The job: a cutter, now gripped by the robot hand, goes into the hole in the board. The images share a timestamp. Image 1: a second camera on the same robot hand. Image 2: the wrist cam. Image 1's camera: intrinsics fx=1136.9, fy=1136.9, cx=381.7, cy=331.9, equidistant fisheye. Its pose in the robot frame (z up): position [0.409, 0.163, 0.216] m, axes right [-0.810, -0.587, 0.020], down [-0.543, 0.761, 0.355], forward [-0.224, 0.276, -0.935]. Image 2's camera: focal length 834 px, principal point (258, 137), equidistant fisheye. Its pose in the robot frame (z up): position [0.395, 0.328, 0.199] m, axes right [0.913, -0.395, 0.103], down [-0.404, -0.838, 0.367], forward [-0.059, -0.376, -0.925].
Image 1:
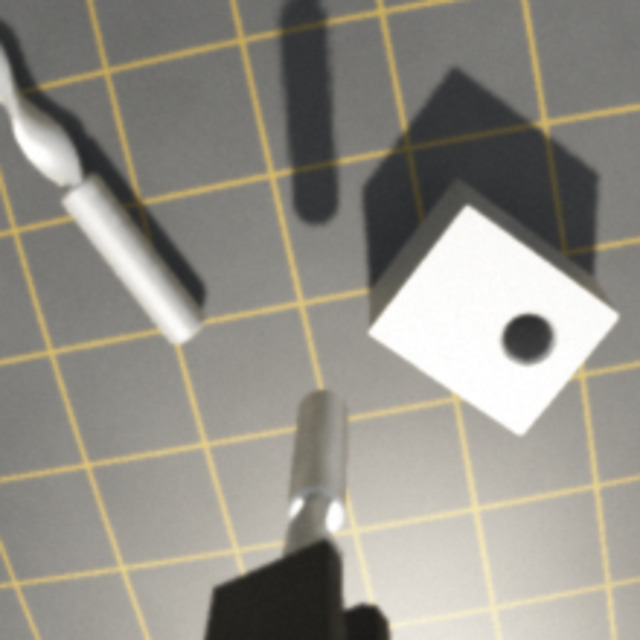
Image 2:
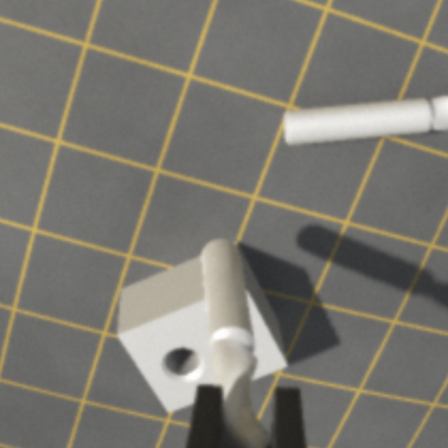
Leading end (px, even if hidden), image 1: (323, 410)
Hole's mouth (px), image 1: (528, 338)
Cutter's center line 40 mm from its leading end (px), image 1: (315, 523)
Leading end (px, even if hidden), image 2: (220, 254)
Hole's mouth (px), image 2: (183, 364)
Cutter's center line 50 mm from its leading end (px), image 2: (238, 388)
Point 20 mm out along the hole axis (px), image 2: (185, 413)
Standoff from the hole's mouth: 8 mm
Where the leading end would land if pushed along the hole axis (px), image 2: (218, 237)
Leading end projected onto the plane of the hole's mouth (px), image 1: (324, 392)
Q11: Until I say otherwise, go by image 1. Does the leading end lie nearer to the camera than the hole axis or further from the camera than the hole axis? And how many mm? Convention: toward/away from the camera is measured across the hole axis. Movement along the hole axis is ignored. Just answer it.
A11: Further, 5 mm
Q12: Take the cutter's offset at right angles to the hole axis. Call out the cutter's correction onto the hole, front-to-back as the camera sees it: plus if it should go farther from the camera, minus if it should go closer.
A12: -5 mm
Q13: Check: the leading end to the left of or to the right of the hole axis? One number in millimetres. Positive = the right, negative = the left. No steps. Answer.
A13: -39
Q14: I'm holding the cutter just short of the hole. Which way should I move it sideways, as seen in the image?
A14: Right.
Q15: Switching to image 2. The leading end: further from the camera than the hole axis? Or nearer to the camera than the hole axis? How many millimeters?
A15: Nearer, 37 mm
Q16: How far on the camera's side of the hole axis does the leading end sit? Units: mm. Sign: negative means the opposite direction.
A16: +37
